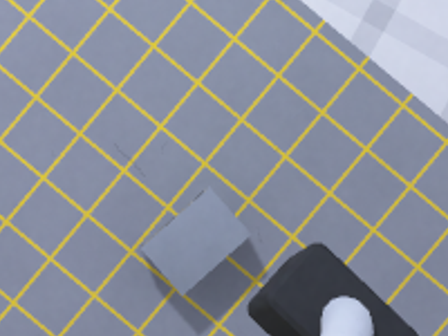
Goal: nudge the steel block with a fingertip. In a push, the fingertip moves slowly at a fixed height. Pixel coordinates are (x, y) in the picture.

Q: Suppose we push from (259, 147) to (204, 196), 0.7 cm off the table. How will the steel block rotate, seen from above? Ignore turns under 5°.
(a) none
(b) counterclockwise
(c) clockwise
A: b
